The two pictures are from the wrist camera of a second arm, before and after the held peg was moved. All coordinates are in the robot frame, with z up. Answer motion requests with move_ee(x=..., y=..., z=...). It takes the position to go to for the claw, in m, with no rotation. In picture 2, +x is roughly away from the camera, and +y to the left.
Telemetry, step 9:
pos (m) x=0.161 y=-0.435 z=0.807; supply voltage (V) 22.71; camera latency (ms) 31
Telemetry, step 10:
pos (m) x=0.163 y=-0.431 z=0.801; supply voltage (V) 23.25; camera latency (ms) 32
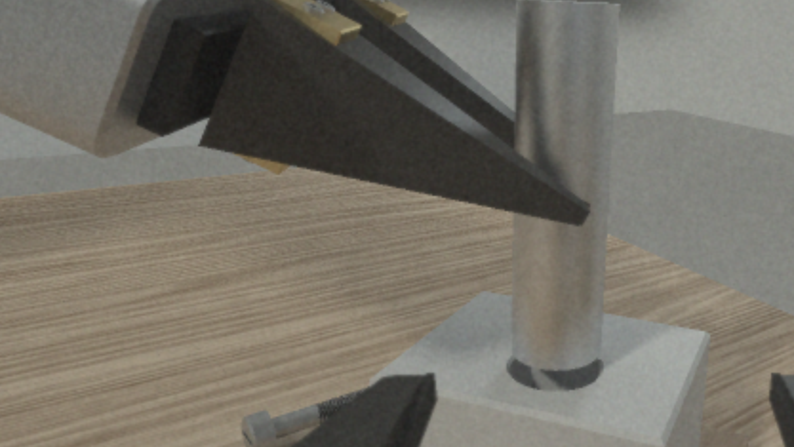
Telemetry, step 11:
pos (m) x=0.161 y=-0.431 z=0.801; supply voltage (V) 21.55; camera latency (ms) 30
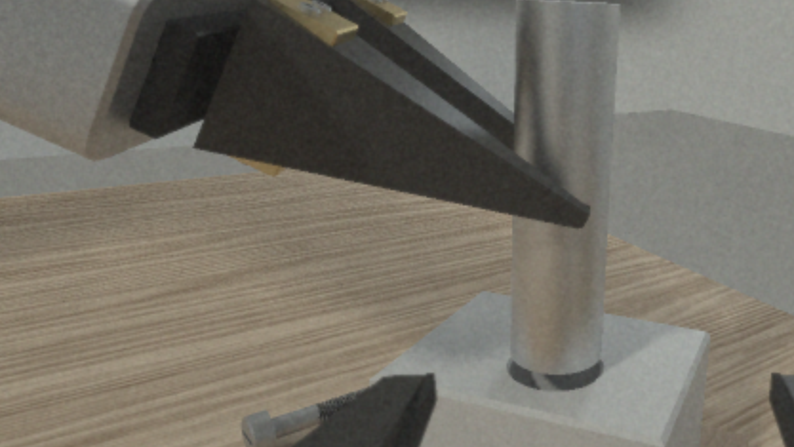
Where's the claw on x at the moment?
0.161
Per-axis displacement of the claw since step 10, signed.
x=-0.002 y=0.000 z=0.000
